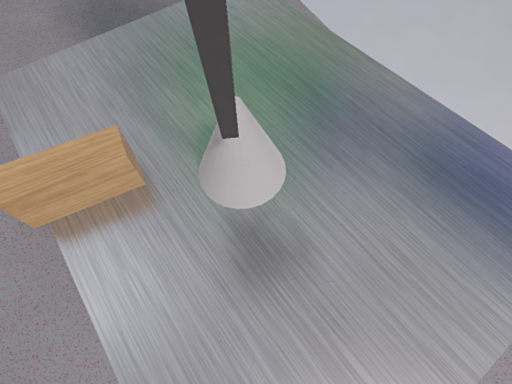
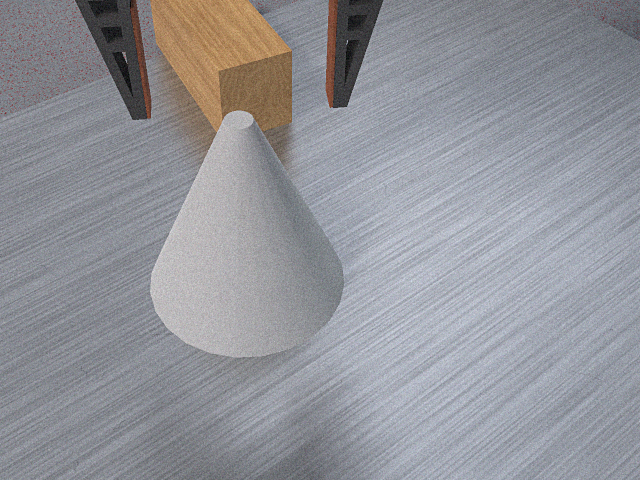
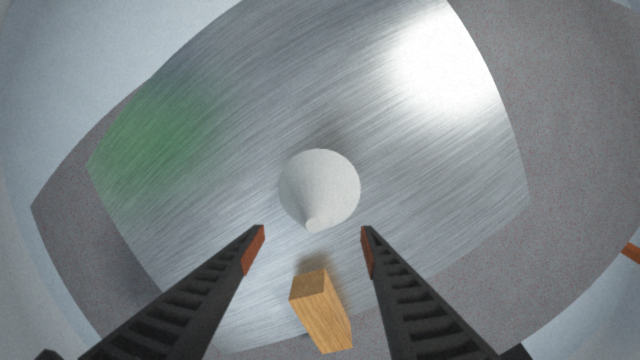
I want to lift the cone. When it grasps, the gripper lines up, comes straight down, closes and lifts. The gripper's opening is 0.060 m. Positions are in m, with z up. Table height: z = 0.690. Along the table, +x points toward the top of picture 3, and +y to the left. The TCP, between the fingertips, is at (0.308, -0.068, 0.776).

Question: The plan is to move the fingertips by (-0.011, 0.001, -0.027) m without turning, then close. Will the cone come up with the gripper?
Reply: No
